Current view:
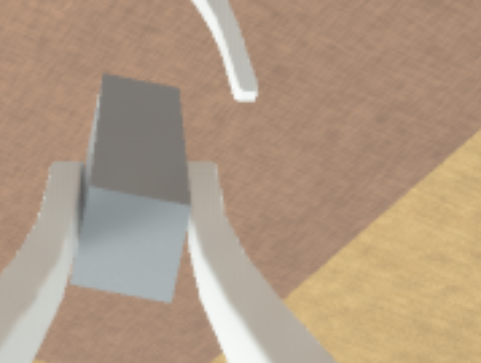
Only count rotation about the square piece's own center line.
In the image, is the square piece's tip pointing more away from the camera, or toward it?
Away
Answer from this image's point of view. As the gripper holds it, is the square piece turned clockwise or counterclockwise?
Clockwise
